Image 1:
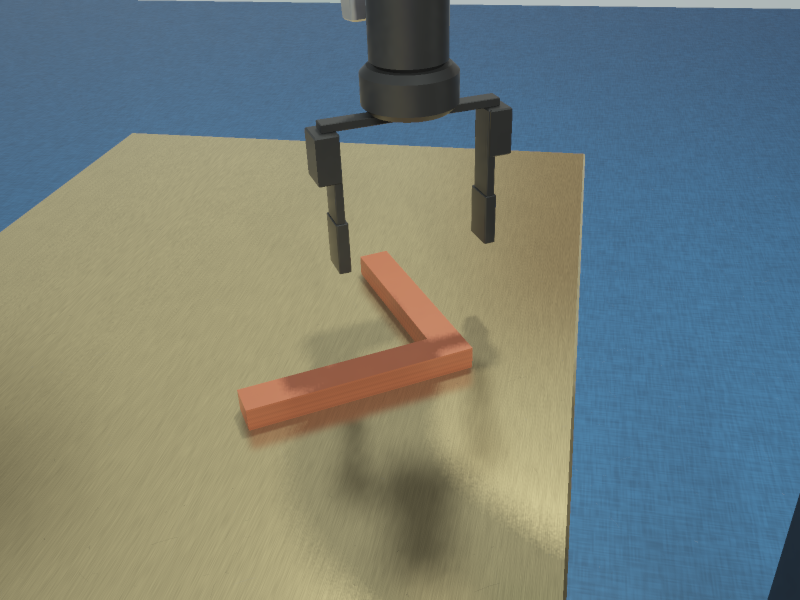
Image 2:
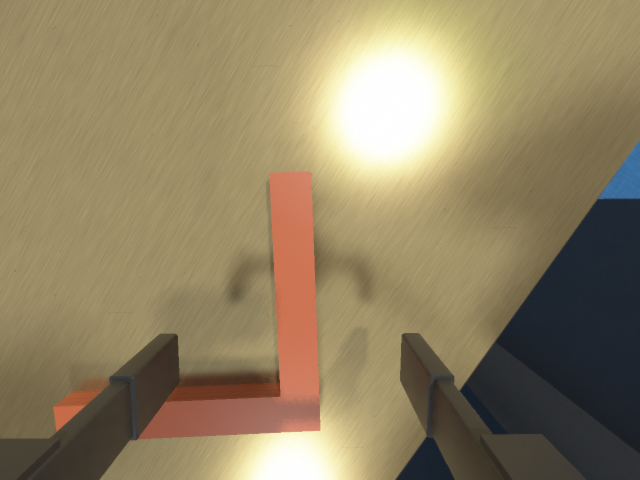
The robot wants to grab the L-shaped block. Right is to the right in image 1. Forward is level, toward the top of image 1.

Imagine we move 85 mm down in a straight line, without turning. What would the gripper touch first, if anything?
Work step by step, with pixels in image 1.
Path of the gripper's tip: (413, 250) to (416, 345)
Height above the table: 63 mm to -22 mm
After 64 mm, a finger hits the table at (470, 301).
Answer: The table
